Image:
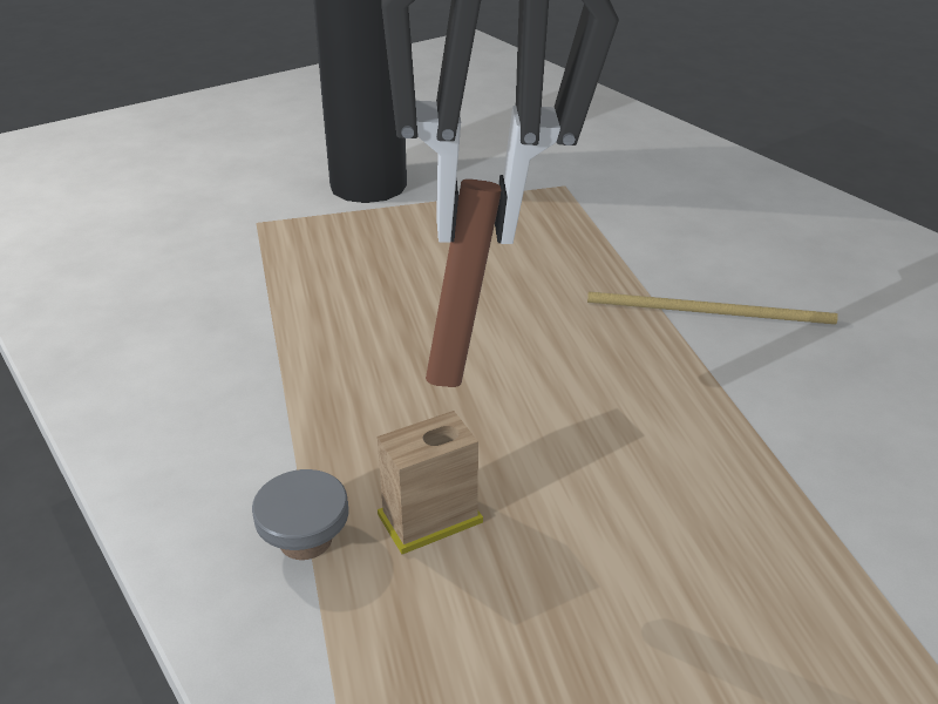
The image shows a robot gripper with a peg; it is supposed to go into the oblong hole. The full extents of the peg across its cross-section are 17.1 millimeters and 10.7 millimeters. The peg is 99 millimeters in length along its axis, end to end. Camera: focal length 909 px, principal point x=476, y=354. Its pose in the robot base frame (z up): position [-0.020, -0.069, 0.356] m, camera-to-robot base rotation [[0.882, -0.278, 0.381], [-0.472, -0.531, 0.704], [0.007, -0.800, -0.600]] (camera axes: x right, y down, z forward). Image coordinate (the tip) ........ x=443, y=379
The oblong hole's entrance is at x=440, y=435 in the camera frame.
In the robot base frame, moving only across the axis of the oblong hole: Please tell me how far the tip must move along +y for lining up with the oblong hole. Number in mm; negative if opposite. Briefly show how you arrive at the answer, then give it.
Move right ≈ -1.9 mm, along [0.90, -0.43, 0.00]
Move to the far side ≈ -0.7 mm, along [0.43, 0.90, 0.00]
y: -1.9 × -0.43 + -0.7 × 0.9 = 0.2 mm
=> 0.2
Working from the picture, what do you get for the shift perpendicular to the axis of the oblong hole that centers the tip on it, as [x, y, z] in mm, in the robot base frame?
[-2.0, 0.2, 0.0]
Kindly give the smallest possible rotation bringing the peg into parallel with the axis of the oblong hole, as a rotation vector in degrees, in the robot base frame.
[-2, -10, 0]
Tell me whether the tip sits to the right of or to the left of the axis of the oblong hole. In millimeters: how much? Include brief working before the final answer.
Tip at x=443, y=379, oblong hole at x=440, y=435
Gap along the axis ≈ 34.4 mm
Pushed straight in, it lands at x=444, y=434
Its miss has a component of 3.9 px right
Scale that way ≈ 2.04 px/mm
Offset = 3.9 / 2.04 = 1.9 mm
=> 1.9 mm right
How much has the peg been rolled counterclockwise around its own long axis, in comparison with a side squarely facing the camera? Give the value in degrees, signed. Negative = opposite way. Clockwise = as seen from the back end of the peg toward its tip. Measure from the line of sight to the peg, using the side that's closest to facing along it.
10
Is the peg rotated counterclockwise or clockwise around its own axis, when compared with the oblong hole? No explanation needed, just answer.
Clockwise
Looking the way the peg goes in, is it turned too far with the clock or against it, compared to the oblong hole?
With it
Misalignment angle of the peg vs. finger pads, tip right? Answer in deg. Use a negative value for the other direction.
-6
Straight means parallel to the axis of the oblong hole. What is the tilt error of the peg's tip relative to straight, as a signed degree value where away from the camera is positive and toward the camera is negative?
-3°
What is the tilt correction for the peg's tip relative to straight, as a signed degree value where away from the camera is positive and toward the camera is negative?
+3°
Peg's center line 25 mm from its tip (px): x=452, y=335
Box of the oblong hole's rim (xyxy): [422, 425, 458, 446]
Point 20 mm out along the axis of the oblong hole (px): x=440, y=404
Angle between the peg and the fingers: 10°
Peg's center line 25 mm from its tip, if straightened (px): x=442, y=336
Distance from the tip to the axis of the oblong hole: 2.0 mm
